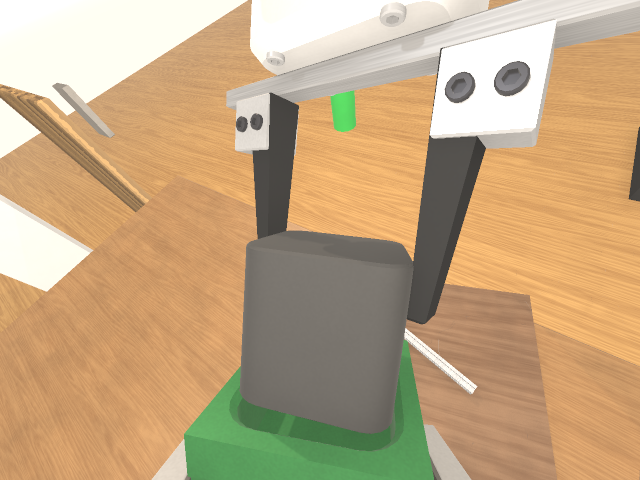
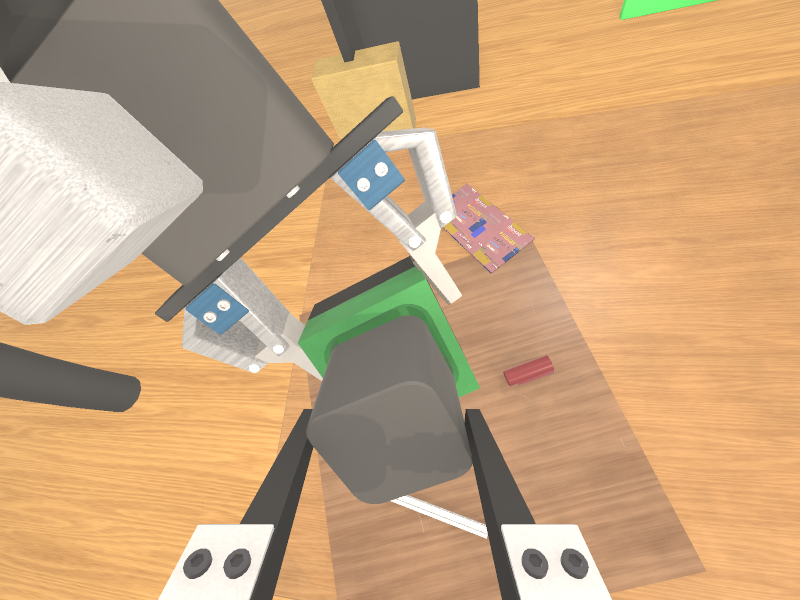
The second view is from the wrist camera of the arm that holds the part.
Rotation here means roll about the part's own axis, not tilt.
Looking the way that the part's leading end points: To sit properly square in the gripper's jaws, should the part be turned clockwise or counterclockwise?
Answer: Clockwise
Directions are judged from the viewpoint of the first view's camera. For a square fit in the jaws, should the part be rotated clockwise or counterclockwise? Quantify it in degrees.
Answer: 27° clockwise
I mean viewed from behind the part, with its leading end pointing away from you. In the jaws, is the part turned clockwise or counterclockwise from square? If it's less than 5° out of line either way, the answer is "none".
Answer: Counterclockwise
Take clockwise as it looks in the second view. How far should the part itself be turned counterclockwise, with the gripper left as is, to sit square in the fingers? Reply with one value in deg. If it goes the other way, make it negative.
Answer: -27
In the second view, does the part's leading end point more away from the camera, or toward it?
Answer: Away
